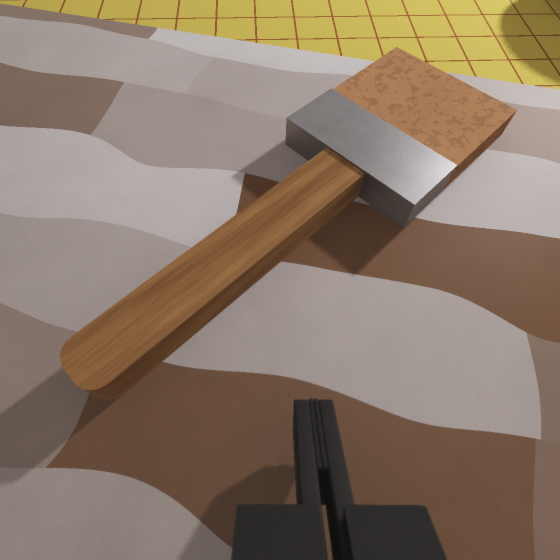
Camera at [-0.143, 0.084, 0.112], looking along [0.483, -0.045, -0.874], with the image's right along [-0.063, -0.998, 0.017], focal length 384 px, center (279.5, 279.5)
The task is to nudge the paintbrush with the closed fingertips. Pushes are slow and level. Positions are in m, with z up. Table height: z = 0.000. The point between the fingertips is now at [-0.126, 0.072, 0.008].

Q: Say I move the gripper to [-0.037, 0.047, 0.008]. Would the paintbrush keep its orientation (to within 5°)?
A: Yes

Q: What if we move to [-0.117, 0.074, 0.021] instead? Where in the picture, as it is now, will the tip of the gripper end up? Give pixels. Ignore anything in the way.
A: [307, 365]

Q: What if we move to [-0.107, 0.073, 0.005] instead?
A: [300, 349]
